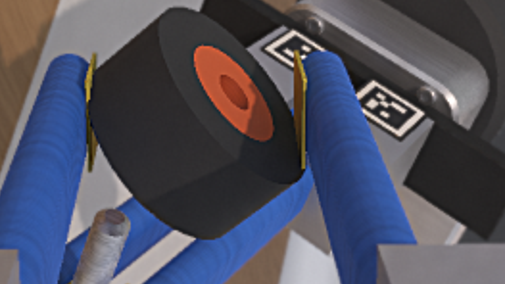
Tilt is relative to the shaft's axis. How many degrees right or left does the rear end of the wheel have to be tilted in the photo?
28° left.

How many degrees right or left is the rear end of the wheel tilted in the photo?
28° right.

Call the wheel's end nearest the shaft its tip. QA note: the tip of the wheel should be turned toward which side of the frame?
Right

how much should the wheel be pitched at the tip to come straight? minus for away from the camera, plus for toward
-9°

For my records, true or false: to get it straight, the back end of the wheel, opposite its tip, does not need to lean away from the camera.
True

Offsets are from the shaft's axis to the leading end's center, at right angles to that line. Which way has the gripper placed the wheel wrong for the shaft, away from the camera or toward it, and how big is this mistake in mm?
Away from the camera, 1.8 mm.

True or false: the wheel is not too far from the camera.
False

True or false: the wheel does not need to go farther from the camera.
True

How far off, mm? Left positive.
-3.3 mm
